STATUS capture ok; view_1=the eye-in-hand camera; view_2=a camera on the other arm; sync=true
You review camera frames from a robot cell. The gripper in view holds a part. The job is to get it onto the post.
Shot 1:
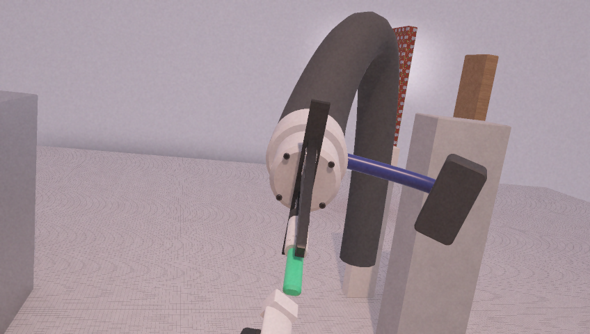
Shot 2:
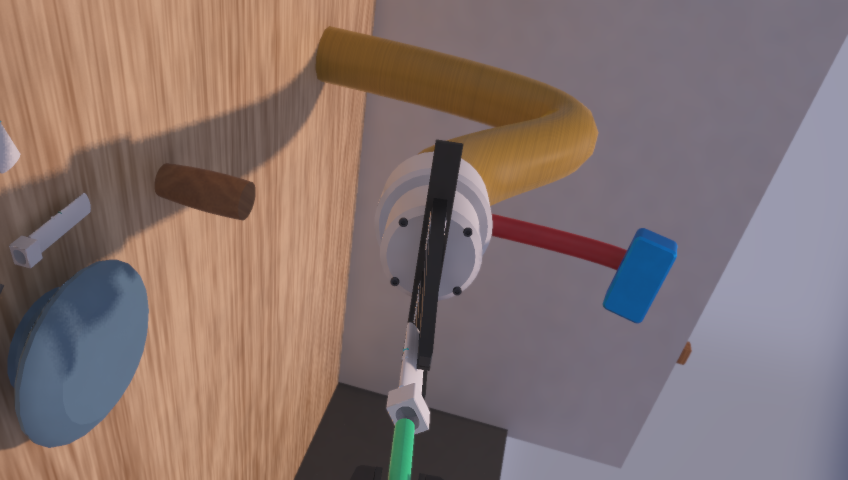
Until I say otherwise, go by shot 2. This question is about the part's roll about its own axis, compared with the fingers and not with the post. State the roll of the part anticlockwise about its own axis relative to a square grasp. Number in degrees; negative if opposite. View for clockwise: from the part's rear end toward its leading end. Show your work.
Across its leading end, its midline runs from (393, 423) to (421, 414)
Square in the fingers, that would run from (392, 416) to (423, 421)
So it's rolled about 31° clockwise
Answer: -31

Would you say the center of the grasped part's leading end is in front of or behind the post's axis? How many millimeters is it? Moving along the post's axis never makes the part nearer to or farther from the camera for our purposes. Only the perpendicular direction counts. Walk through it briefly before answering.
Shot 2: leading end at (407, 418), post at (404, 427)
Shot 1: leading end at (280, 303), post at (291, 292)
Let g be the gap along the axis, d the offset away from shot 2's camera, and s the offset to the right in shot 2
s ≈ 0.7 mm
In shot 2 it looks 2.9 mm out along the axis: 0.59 g - 0.81 d = 2.9
In shot 1 it looks -4.4 mm across the axis (right is positive): -0.99 d + 0.14 s = -4.4
Solving: g = 11.2 mm, d = 4.5 mm
Answer: behind, 4.5 mm

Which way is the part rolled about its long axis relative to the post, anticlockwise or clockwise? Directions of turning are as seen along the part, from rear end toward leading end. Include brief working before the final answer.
Across its leading end, its midline runs from (393, 423) to (421, 414)
Matched to the post, that would run from (392, 416) to (423, 421)
So it's rolled about 31° clockwise
Answer: clockwise

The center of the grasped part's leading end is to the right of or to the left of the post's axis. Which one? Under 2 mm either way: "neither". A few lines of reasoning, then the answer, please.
Leading end at (407, 418), post at (404, 427)
Gap along the axis ≈ 11.2 mm
Pushed straight on, it lands at (405, 440)
Its miss has a component of 2.2 px to the right
Scale that way ≈ 3.33 px/mm
Offset = 2.2 / 3.33 = 0.7 mm
Answer: neither

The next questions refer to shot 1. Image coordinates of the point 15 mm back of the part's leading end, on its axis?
(277, 326)

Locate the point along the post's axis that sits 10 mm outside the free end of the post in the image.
(290, 305)

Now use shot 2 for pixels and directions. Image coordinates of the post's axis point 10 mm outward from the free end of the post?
(406, 408)

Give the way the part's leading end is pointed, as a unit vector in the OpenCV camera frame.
[-0.04, 0.34, -0.94]

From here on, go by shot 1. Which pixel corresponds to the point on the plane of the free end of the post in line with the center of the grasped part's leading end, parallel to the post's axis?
(282, 288)

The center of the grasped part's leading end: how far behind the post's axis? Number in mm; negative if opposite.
-1.2
